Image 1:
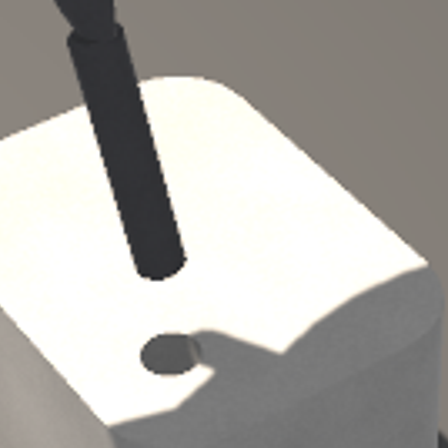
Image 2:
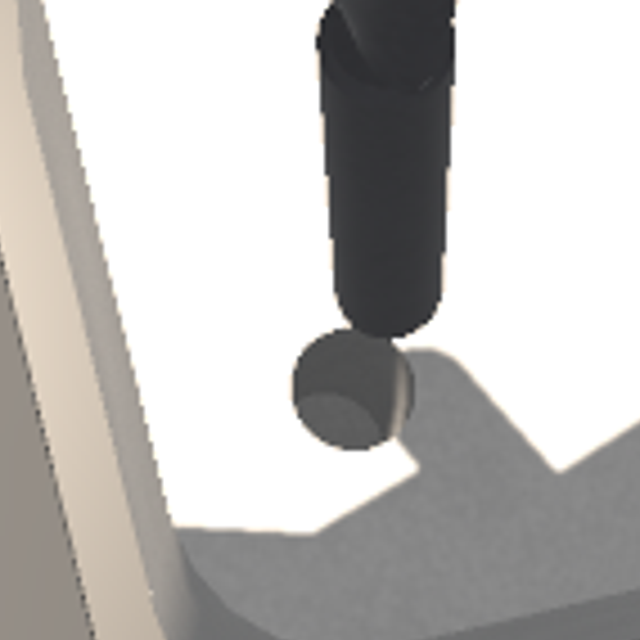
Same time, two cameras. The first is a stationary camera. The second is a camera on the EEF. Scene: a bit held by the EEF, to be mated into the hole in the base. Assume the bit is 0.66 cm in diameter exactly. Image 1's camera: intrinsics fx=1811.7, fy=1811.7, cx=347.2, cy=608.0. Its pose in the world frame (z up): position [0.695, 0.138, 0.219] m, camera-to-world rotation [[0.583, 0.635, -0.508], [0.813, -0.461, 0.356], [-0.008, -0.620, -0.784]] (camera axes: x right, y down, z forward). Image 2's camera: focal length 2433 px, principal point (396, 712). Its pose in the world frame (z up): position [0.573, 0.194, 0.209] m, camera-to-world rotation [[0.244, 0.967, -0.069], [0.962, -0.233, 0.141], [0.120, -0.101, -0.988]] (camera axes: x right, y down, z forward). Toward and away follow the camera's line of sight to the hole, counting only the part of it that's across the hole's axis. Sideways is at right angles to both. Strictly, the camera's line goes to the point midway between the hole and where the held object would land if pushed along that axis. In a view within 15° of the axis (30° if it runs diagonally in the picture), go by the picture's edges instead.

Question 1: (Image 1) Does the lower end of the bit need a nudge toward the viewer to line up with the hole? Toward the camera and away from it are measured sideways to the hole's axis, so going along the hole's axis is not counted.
Yes

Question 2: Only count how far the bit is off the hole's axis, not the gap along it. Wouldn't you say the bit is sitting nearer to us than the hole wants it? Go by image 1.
No

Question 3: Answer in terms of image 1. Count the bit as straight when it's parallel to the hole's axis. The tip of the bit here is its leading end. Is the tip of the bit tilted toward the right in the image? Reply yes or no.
yes

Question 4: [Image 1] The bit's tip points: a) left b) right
b

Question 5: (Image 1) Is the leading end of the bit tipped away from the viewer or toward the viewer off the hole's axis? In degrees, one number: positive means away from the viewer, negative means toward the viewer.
-2.9

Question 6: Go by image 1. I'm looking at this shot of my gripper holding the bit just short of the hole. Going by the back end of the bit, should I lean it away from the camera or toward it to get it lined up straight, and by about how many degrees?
Toward the camera, 2.9°
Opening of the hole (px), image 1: (171, 354)
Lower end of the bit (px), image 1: (162, 267)
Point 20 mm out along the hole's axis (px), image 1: (157, 233)
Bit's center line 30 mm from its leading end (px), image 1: (102, 61)
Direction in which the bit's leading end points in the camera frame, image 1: [0.15, 0.64, 0.76]
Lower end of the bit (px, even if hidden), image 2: (388, 290)
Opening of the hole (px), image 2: (353, 389)
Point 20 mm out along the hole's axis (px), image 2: (389, 307)
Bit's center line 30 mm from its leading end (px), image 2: (386, 72)
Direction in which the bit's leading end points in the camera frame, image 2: [0.00, 0.18, 0.98]
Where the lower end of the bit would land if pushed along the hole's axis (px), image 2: (367, 340)
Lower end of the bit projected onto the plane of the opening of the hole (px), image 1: (170, 336)

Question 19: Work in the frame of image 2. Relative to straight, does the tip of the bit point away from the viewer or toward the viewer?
toward

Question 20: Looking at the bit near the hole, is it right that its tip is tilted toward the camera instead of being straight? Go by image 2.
Yes
